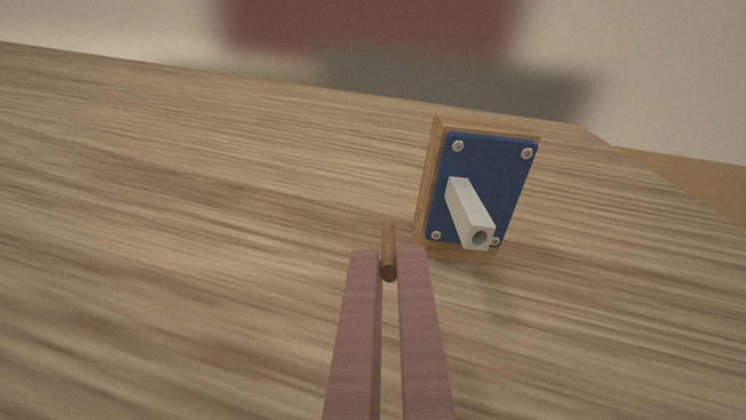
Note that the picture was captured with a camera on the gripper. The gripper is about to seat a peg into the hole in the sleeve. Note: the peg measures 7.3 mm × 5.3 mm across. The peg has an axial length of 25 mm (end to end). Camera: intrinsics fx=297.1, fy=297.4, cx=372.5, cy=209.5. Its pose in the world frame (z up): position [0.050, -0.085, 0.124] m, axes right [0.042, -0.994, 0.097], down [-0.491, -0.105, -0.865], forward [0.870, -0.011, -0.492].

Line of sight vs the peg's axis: 33 degrees
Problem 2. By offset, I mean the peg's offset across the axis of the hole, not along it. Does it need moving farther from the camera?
Yes.
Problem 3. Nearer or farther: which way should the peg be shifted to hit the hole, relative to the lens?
Farther
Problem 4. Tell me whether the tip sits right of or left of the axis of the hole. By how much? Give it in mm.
32.4 mm left
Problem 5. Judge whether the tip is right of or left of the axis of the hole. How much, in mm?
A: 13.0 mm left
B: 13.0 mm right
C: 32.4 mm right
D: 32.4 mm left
D
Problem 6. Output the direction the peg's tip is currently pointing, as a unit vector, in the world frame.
[1.00, 0.01, 0.01]
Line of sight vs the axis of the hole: 38 degrees
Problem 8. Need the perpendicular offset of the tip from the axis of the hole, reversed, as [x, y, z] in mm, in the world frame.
[0.0, -35.8, -1.7]
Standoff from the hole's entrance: 1.9 mm
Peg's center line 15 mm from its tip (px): (388, 252)
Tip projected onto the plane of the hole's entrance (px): (388, 225)
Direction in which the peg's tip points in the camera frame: [0.03, -0.50, 0.87]
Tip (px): (388, 228)
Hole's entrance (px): (479, 238)
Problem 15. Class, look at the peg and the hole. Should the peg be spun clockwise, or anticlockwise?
clockwise
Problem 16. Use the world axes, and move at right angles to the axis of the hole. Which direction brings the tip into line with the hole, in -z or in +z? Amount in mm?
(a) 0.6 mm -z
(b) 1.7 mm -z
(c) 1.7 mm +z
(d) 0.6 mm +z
b
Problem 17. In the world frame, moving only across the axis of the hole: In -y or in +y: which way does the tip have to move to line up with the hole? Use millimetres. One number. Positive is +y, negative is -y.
-35.8
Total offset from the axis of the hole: 35.9 mm
